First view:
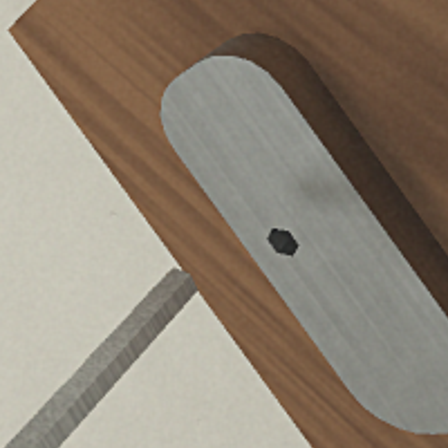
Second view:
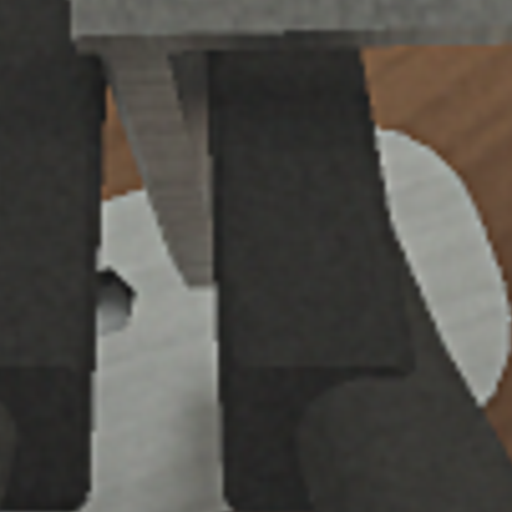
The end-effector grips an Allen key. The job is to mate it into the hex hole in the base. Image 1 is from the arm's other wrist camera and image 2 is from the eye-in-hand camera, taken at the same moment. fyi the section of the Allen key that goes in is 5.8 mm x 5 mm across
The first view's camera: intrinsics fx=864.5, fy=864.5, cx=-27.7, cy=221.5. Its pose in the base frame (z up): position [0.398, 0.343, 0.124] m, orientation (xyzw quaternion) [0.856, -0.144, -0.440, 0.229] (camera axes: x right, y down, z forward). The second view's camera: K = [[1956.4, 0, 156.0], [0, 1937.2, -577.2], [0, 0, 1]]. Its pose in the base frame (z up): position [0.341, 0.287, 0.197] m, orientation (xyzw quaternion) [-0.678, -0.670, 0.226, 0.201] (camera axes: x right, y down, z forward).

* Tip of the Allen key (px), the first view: [182, 281]
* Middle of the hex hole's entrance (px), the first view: [282, 242]
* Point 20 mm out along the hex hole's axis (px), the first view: [220, 307]
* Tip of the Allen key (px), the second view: [206, 253]
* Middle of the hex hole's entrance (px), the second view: [102, 302]
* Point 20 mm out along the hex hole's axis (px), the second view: [87, 251]
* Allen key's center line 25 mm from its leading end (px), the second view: [185, 176]
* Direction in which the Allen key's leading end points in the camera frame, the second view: [0.08, 0.56, 0.83]
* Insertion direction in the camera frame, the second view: [0.04, 0.58, 0.82]
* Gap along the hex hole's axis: 26.5 mm
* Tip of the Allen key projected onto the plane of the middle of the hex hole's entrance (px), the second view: [211, 321]
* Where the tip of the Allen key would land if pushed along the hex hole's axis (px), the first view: [271, 194]
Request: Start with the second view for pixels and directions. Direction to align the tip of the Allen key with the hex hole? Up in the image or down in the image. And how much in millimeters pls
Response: 1.6 mm up
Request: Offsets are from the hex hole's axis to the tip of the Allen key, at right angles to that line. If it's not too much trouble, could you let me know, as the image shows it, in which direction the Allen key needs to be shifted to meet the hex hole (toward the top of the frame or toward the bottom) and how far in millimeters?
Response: Toward the top of the frame, 1.6 mm
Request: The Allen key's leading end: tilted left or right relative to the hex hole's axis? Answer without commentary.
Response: Right
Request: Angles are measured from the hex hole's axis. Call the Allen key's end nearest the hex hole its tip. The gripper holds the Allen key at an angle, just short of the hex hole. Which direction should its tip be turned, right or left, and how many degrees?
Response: Left, 2.3 degrees
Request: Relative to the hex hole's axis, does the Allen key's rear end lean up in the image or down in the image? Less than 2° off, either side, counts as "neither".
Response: neither
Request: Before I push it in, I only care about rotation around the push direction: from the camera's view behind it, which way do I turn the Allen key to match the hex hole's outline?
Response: Counterclockwise
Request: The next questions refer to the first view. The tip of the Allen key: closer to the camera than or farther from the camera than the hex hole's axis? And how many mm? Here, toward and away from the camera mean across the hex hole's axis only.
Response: 6.7 mm closer
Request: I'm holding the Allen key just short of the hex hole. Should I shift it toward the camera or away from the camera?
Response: I should shift it away from the camera.
